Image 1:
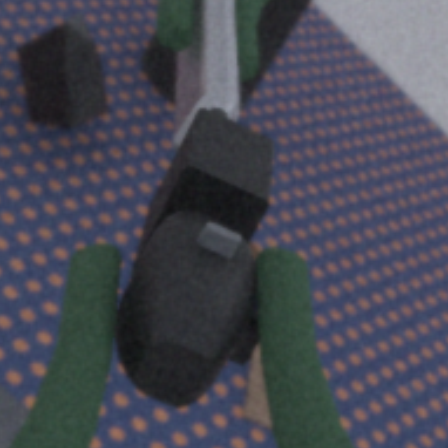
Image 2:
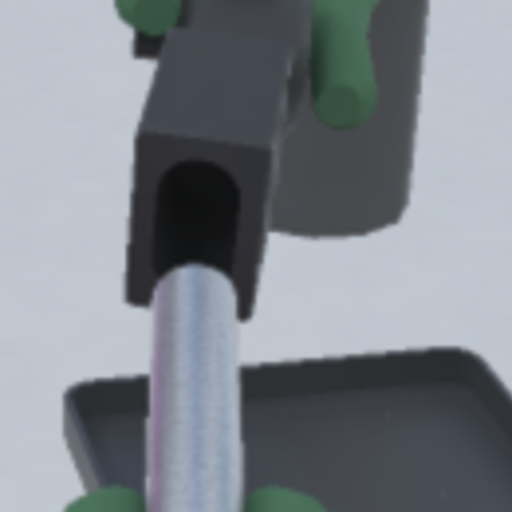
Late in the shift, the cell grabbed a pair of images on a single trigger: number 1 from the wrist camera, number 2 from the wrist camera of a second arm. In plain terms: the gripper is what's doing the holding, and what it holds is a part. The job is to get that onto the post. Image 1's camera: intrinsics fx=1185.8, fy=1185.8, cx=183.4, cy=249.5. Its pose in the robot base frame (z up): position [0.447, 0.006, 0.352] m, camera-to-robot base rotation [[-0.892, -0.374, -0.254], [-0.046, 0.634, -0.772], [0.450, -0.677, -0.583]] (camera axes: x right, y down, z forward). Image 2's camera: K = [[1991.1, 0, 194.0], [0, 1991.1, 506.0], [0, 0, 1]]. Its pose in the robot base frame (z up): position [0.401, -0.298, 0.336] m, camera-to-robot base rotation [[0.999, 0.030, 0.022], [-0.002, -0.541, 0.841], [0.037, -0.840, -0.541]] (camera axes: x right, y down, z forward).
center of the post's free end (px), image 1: [206, 134]
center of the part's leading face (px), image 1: [210, 176]
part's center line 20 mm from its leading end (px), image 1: [197, 243]
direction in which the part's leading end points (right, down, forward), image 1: [0.10, -0.49, 0.87]
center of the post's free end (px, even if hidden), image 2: [194, 327]
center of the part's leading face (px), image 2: [195, 229]
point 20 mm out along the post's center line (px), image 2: [194, 214]
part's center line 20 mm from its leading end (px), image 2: [222, 120]
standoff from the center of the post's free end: 0.0143 m
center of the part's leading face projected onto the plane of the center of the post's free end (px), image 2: [195, 311]
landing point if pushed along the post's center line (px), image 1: [210, 126]
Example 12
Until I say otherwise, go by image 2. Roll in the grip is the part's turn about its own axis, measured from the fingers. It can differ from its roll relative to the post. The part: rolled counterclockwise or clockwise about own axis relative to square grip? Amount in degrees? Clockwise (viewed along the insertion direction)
23 degrees clockwise
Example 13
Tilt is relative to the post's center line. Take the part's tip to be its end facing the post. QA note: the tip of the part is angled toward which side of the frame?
Left
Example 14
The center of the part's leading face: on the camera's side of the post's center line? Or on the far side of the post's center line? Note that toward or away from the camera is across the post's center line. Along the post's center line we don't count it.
camera's side
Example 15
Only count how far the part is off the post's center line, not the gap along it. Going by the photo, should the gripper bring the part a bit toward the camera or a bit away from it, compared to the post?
A bit away from the camera, 1.5 mm.
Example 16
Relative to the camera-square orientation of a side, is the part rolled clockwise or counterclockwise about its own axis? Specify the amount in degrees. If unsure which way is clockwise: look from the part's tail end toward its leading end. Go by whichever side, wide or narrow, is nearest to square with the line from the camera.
7 degrees clockwise
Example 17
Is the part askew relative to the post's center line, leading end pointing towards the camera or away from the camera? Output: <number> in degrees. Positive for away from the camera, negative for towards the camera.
3
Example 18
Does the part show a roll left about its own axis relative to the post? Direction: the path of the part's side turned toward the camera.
no
